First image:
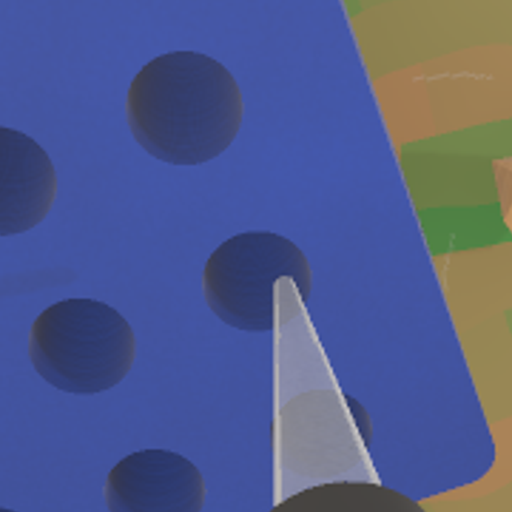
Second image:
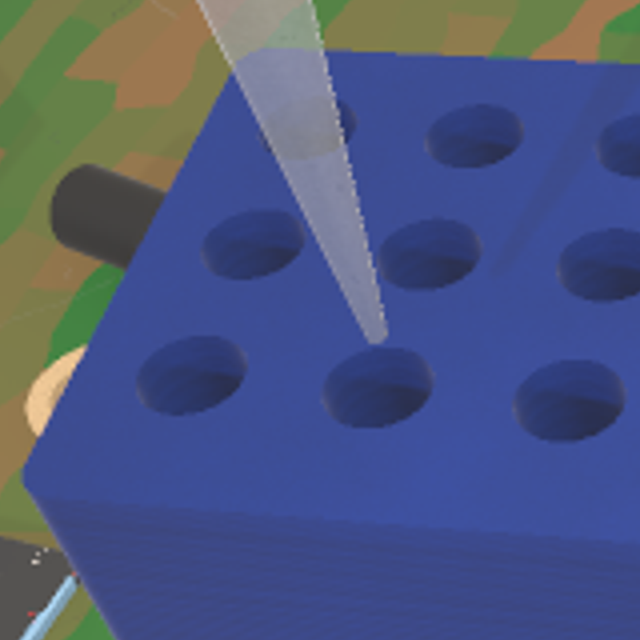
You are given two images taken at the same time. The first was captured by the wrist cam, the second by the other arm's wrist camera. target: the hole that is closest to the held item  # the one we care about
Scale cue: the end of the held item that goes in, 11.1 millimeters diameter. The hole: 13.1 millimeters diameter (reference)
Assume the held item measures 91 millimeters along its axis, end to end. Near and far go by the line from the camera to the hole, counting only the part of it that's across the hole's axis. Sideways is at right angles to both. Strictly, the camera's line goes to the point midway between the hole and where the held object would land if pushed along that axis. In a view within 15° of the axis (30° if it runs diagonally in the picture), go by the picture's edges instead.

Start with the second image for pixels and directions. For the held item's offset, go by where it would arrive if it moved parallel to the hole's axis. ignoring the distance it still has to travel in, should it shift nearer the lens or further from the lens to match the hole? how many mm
further from the lens, 5.8 mm
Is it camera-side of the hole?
Yes.
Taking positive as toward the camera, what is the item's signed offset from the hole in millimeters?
+5.8 mm
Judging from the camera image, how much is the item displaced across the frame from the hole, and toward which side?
1.7 mm toward the right
